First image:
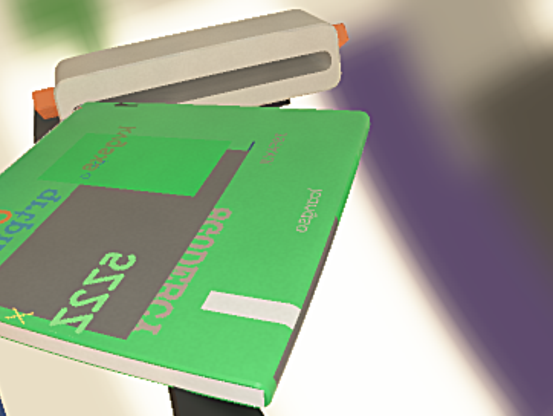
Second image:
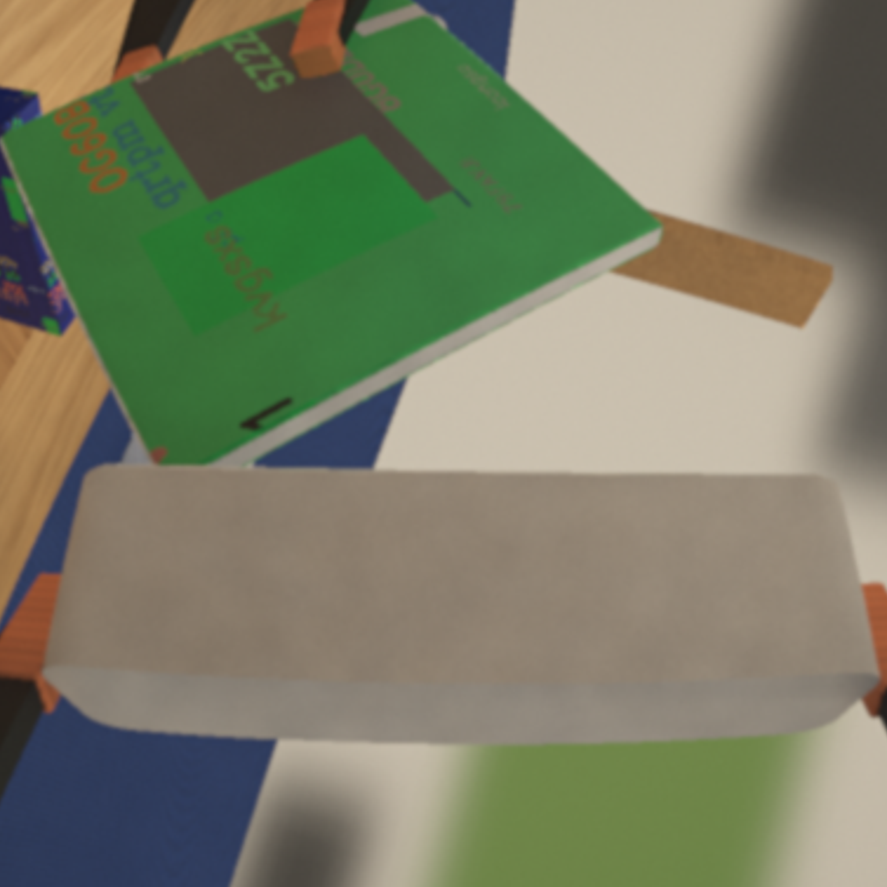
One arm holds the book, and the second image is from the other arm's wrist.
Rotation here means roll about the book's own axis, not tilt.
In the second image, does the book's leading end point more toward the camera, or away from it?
Toward
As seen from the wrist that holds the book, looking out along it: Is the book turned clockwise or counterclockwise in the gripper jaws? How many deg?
Counterclockwise, 18 deg
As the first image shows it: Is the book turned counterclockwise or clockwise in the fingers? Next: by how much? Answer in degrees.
Counterclockwise, 18 deg
